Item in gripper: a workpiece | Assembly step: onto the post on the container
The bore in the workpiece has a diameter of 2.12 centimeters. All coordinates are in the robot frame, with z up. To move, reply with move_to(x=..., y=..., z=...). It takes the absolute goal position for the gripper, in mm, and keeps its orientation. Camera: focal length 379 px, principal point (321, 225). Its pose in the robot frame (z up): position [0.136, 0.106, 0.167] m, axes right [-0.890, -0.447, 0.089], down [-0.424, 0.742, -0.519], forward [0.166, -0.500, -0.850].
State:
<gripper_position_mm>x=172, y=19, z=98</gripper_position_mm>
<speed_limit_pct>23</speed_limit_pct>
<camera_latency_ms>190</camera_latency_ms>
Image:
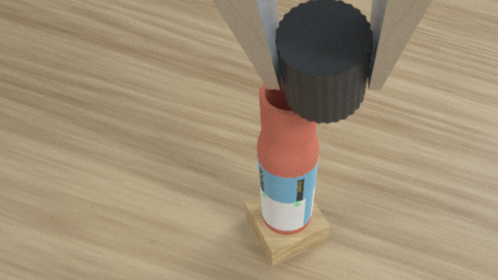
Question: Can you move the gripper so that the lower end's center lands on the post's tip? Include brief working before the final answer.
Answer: Now at x=172, y=19, z=98
Move by x=11, y=2, z=-6
x: 172 + 11 = 183
y: 19 + 2 = 21
z: 98 - 6 = 92
So: move_to(x=183, y=21, z=92)
